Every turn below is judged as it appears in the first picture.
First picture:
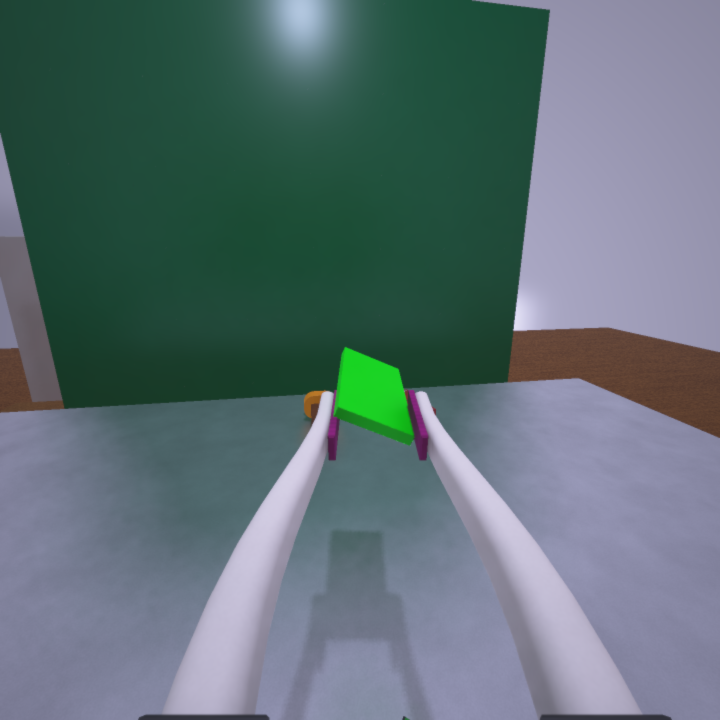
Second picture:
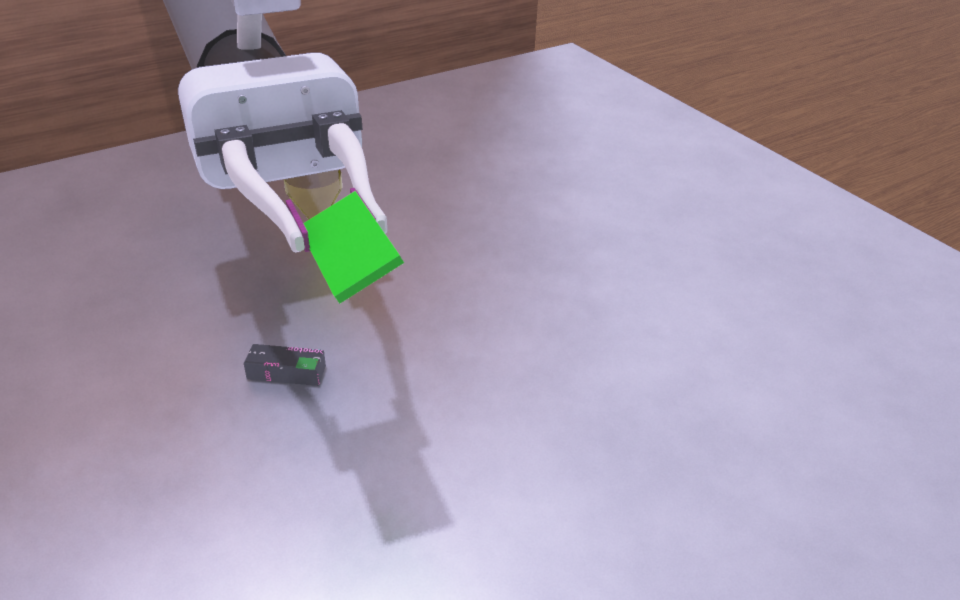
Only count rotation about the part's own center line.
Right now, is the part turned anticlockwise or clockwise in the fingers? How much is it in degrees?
Clockwise, 24°
